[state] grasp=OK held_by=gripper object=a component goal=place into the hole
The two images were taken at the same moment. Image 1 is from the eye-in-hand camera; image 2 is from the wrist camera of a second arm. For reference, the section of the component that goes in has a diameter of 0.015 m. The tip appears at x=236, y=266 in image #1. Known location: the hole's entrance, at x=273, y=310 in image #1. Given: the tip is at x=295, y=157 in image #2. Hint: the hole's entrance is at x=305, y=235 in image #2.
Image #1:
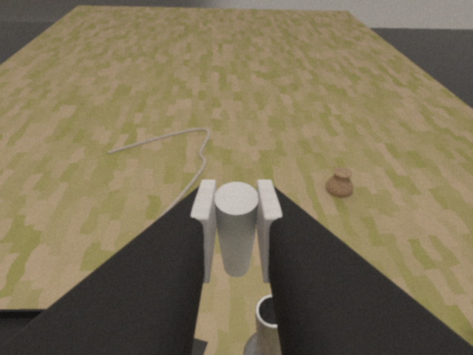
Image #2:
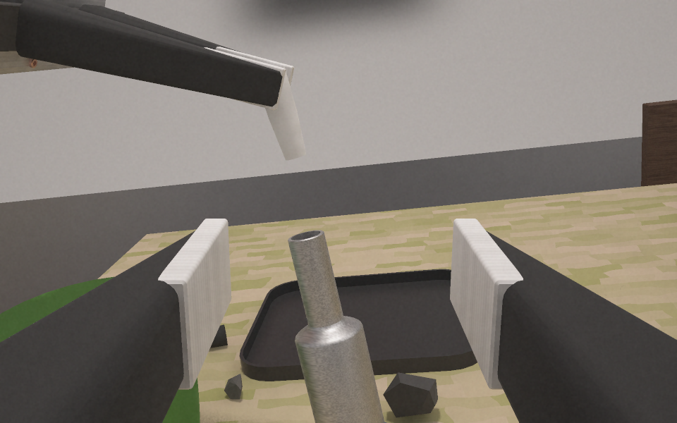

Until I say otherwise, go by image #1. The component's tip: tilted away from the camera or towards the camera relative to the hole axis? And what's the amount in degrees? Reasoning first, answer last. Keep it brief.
Tip at x=236, y=266
30 mm back along its center line: x=236, y=223
If it were straight, that would be at x=232, y=220
The difference has a component of 3.3 px towards the camera
At about 1.94 px/mm, that's 3.3 / 1.94 = 1.7 mm
Its back end leans asin(1.7 / 30) = 3° that way, so its tip points away from the camera
So: Away, 3 deg

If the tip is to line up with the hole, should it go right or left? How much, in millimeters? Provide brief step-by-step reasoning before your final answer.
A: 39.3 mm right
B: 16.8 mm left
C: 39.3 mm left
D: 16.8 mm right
Tip at x=236, y=266, hole at x=273, y=310
Gap along the axis ≈ 38.2 mm
Pushed straight in, it lands at x=240, y=310
Its miss has a component of 33.0 px left
Scale that way ≈ 1.97 px/mm
Offset = 33.0 / 1.97 = 16.8 mm
So: D

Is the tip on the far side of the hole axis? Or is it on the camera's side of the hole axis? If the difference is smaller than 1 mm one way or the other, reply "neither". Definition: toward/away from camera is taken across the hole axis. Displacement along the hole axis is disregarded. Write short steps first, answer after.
Image #1: tip at x=236, y=266, hole at x=273, y=310
Image #2: tip at x=295, y=157, hole at x=305, y=235
Let g be the gap along the axis, d the offset away from image #1's camera, and s the offset to the right in image #1
s ≈ -16.7 mm
In image #1 it looks 17.7 mm out along the axis: 0.49 g + 0.87 d + 0.07 s = 17.7
In image #2 it looks 40.7 mm out along the axis: 0.98 g - 0.05 d - 0.2 s = 40.7
Solving: g = 38.1 mm, d = 0.2 mm
So: neither
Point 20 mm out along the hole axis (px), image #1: x=274, y=288
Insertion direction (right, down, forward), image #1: [0.06, 0.75, 0.66]
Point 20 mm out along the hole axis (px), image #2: x=296, y=197
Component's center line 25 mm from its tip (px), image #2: x=281, y=110
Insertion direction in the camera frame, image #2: [0.22, 0.96, 0.19]
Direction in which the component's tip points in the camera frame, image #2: [0.28, 0.93, 0.23]
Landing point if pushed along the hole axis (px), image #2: x=312, y=227
